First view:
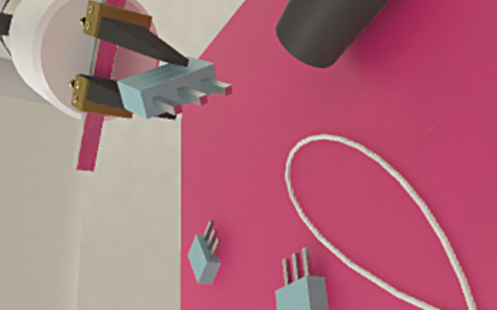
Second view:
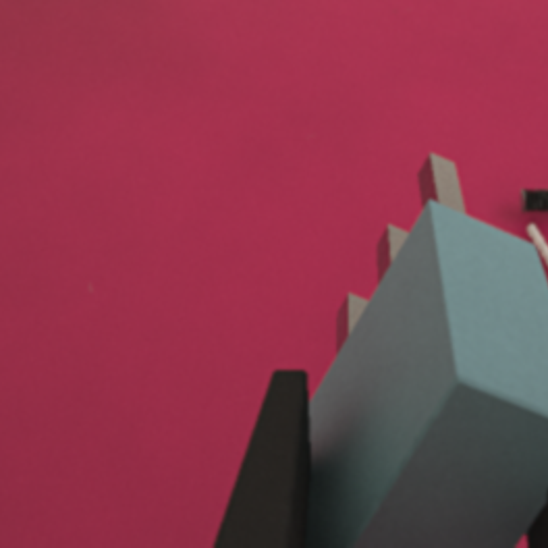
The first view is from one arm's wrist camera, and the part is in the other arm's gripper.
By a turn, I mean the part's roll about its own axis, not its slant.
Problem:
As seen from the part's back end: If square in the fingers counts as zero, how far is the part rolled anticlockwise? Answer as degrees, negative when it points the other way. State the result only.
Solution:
-28
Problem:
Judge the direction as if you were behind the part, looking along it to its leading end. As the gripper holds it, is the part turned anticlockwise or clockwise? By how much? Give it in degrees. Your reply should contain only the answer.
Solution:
28° clockwise
